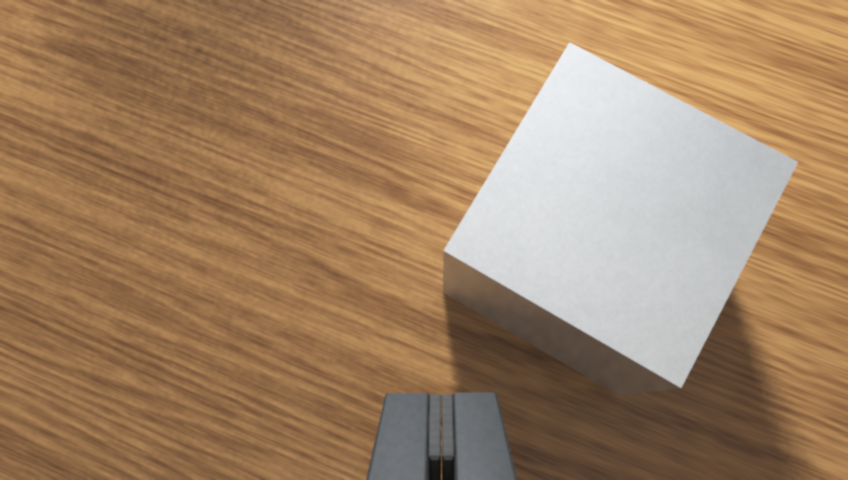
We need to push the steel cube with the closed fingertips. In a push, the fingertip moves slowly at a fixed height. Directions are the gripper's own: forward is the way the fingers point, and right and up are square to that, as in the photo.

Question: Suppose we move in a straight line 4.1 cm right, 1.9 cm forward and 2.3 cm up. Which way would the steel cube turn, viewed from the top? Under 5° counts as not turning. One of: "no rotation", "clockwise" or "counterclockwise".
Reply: counterclockwise

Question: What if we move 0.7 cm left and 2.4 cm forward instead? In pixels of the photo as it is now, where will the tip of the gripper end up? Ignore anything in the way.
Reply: [408, 365]

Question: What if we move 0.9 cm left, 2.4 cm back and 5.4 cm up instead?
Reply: [378, 253]
